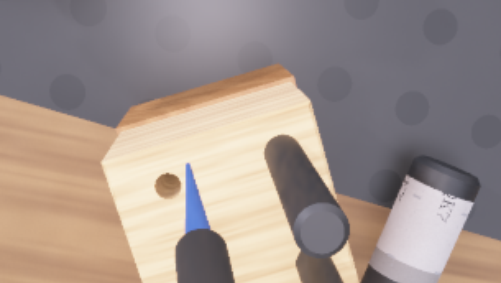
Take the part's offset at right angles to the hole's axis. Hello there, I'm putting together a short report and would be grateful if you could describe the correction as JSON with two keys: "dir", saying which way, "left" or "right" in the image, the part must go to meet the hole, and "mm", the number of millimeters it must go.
{"dir": "left", "mm": 5.1}

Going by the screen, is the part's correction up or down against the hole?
The correction is down on the screen.

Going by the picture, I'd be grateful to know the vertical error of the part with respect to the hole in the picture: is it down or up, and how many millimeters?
Up, 7.9 mm

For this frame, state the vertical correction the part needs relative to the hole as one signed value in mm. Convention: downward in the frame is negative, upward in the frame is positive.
-7.9 mm

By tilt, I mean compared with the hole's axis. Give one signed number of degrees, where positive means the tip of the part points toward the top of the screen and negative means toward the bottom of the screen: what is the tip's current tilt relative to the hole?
9

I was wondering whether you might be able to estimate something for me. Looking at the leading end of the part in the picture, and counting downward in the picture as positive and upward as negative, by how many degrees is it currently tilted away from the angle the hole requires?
-9°

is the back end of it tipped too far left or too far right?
right

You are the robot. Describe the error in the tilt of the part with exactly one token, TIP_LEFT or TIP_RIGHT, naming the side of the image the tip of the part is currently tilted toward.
TIP_LEFT

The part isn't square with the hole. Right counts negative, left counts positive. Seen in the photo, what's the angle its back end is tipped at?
-4°
